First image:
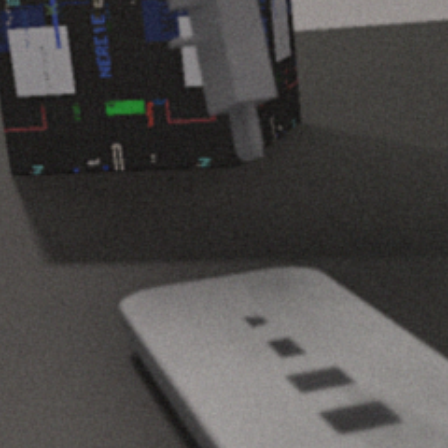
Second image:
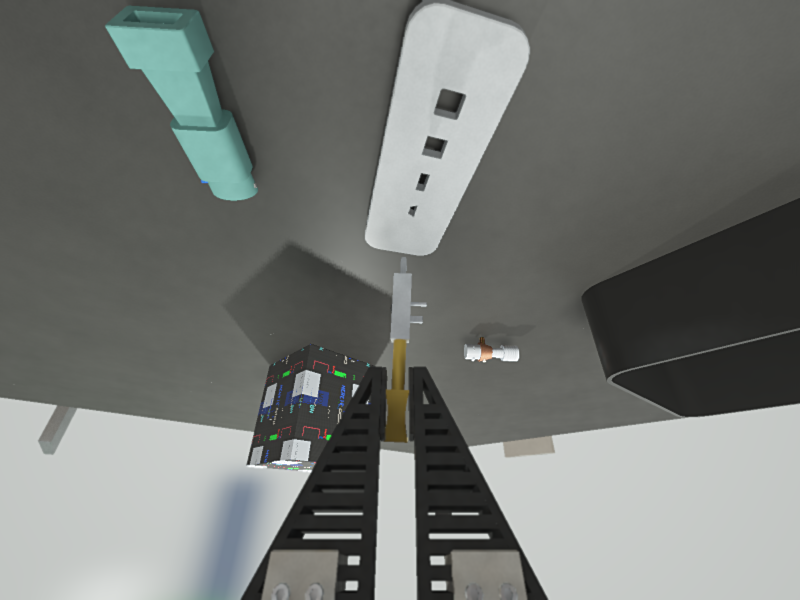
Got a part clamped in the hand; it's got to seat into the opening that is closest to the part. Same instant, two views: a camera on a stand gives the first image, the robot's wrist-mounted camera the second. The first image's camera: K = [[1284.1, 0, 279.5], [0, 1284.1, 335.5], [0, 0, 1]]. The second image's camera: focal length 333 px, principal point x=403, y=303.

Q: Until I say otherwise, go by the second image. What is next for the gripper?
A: Swing the part's tail end 16° to the near side, pivoting on its tip. Roll it 14° clockwise, as seen from its tail end. Shift the part 3.6 mm right and 2.4 mm to the near side. Then guide it straight in.
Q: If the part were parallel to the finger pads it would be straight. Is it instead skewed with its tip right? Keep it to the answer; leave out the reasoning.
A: Yes
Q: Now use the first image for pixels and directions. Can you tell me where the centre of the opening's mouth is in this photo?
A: x=256, y=319
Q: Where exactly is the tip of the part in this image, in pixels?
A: x=253, y=158
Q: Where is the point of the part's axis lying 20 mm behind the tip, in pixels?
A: x=227, y=34
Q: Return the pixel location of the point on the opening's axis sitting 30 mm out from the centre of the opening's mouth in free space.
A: x=238, y=136
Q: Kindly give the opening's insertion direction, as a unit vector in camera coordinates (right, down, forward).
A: [0.09, 0.95, 0.31]
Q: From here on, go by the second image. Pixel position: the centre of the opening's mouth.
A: x=412, y=211
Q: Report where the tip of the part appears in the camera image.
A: x=403, y=258
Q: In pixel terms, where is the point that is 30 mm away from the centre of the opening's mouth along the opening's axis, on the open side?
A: x=412, y=263
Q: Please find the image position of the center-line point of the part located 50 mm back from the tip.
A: x=398, y=380
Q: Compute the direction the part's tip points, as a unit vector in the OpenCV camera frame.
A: [0.04, -0.97, 0.26]
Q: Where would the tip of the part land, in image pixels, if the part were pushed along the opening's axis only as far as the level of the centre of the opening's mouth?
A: x=404, y=215
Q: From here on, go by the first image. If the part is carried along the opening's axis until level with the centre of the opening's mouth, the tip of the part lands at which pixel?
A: x=268, y=311
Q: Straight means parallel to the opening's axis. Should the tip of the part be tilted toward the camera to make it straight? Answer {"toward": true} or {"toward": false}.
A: {"toward": false}
